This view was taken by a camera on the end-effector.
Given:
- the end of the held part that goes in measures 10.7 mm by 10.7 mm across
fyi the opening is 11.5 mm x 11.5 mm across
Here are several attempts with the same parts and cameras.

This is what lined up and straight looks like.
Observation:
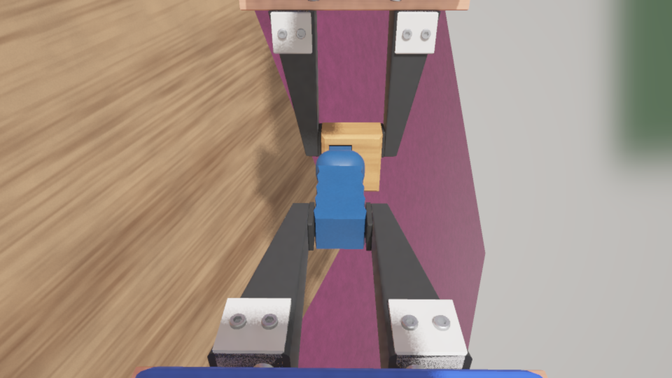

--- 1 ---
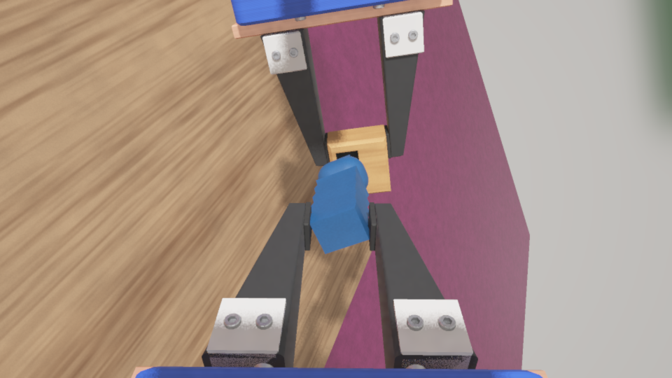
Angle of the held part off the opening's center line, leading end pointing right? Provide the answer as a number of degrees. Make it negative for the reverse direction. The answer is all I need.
+2
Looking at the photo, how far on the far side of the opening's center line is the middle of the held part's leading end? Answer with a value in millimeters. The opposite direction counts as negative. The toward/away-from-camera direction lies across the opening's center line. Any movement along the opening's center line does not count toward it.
+0.3
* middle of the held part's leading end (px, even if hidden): x=344, y=167
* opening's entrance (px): x=348, y=161
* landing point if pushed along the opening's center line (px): x=344, y=162
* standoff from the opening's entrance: 5.0 mm
